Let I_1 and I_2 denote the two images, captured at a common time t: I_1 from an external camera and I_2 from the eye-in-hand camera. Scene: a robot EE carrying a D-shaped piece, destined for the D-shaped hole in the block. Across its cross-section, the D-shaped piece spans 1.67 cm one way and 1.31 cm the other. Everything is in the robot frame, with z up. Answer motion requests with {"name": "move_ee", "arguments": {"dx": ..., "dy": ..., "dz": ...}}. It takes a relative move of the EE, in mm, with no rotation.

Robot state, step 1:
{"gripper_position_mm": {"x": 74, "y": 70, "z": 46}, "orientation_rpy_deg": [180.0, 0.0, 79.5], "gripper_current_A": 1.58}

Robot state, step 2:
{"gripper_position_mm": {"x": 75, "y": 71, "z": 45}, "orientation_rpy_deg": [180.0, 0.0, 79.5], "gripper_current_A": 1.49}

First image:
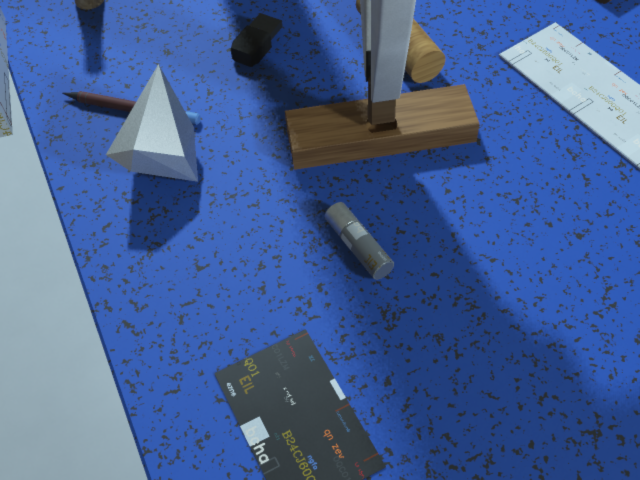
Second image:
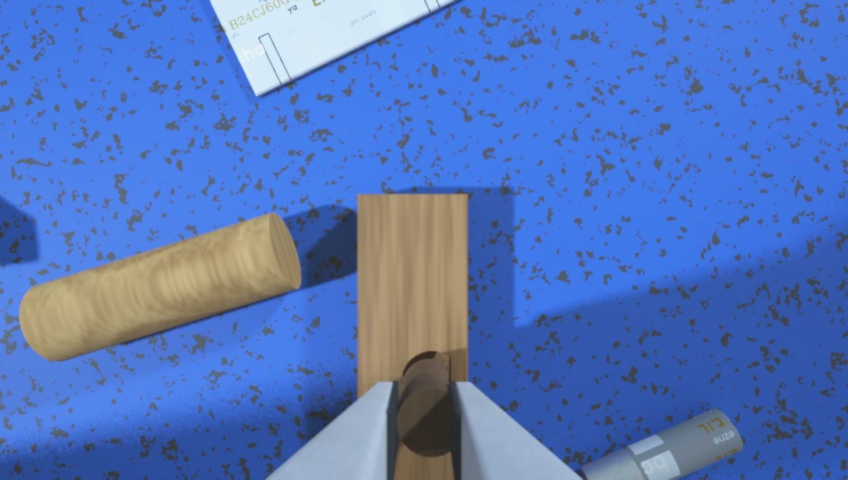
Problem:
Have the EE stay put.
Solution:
{"name": "move_ee", "arguments": {"dx": 0, "dy": 0, "dz": 0}}

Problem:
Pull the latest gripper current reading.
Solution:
1.49 A

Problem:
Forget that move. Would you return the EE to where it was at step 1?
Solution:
{"name": "move_ee", "arguments": {"dx": -1, "dy": -1, "dz": 1}}
